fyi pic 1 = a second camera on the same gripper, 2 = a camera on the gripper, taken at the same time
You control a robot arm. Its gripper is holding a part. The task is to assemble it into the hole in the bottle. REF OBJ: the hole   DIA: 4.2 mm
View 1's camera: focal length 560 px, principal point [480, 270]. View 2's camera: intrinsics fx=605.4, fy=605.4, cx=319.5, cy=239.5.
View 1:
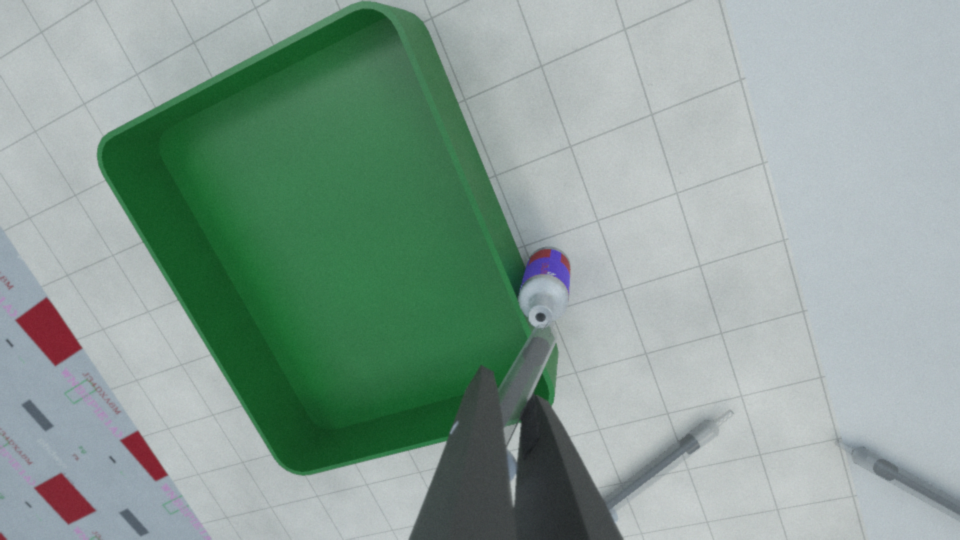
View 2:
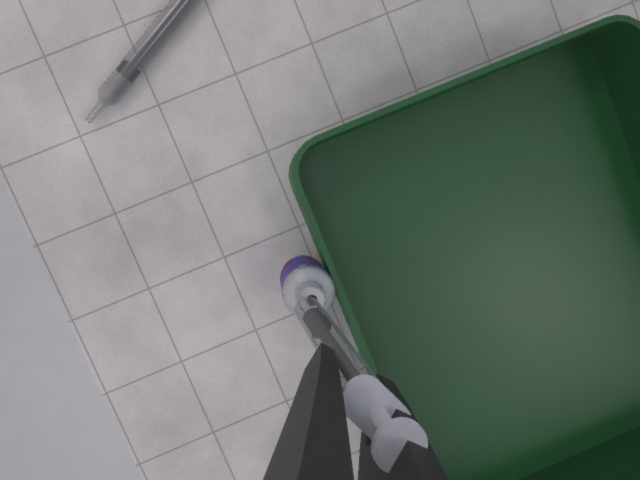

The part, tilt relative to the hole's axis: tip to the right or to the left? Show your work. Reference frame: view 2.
Tip at [300, 299]
50 mm back along its center line: [333, 347]
If it were straight, that would be at [310, 331]
The difference has a component of 22.9 px to the right
At about 3.6 px/mm, that's 22.9 / 3.6 = 6.4 mm
Its tail end leans asin(6.4 / 50) = 7° that way, so its tip points to the left
So: left
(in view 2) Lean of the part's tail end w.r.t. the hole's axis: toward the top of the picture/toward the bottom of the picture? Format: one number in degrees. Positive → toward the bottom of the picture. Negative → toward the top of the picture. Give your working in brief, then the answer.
Tip at [300, 299]
50 mm back along its center line: [333, 347]
If it were straight, that would be at [310, 331]
The difference has a component of 16.9 px toward the bottom of the picture
At about 3.55 px/mm, that's 16.9 / 3.55 = 4.8 mm
Its tail end leans asin(4.8 / 50) = 6° that way, so its tip points toward the top of the picture
So: 6
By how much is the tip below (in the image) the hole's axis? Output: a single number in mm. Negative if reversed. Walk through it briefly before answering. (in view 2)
Tip at [300, 299], hole at [312, 300]
Gap along the axis ≈ 3.0 mm
Pushed straight in, it lands at [300, 297]
Its miss has a component of 2.8 px toward the top of the picture
Scale that way ≈ 2.72 px/mm
Offset = 2.8 / 2.72 = 1.0 mm
So: -1.0
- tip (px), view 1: [551, 323]
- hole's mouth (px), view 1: [540, 317]
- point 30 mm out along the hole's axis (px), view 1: [534, 355]
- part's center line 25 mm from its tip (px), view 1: [538, 348]
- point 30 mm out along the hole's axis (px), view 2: [319, 317]
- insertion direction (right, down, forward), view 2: [-0.09, -0.08, 0.99]
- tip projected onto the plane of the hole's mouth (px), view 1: [551, 320]
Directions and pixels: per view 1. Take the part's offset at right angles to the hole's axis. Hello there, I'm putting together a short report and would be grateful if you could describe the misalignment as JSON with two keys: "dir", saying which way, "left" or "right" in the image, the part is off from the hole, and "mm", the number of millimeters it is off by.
{"dir": "right", "mm": 4.3}
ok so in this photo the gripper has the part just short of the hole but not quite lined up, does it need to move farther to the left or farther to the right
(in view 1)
farther to the left
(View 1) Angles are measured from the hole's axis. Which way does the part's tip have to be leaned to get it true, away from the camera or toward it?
Toward
